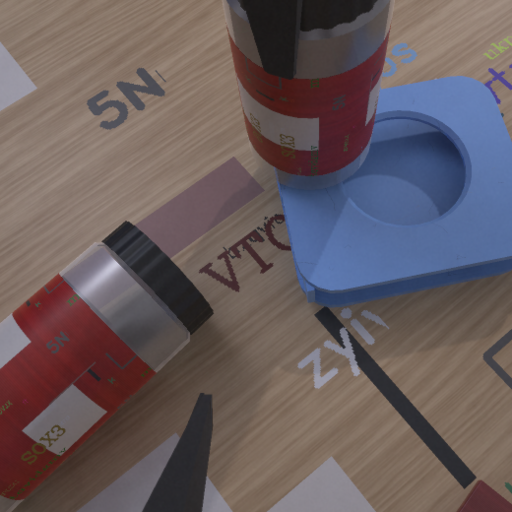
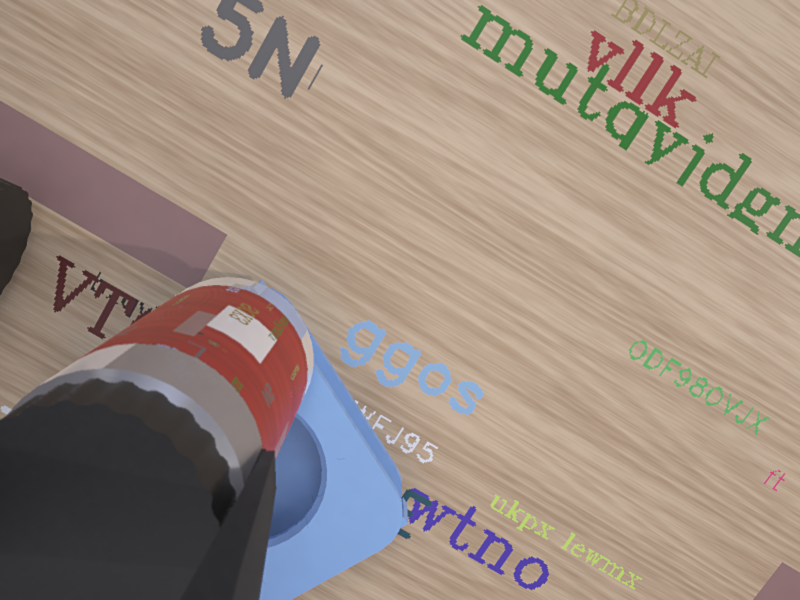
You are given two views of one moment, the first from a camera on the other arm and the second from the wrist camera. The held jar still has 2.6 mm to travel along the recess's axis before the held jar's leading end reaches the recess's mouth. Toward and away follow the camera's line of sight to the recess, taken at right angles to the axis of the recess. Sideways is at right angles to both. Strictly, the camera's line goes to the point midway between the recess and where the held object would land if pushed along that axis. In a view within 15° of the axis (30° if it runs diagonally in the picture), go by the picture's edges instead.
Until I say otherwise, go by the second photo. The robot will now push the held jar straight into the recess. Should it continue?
No. Tilt the held jar's tail end 2.4 degrees towards the camera, pivoting on its leading end. Move the held jar 22.1 mm right and 35.7 mm away from the camera. Then guide it straight in.
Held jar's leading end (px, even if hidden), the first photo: x=309, y=137
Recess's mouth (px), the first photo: x=403, y=166
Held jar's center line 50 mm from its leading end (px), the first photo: x=309, y=62
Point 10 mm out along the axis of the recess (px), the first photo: x=406, y=154
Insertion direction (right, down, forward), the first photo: [0.02, 0.37, 0.93]
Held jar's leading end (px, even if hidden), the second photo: x=234, y=355
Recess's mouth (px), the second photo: x=242, y=473
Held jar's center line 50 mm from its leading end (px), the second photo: x=185, y=412
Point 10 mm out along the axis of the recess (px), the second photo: x=235, y=486
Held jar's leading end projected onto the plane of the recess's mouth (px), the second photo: x=235, y=353
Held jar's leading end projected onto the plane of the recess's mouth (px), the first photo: x=309, y=140
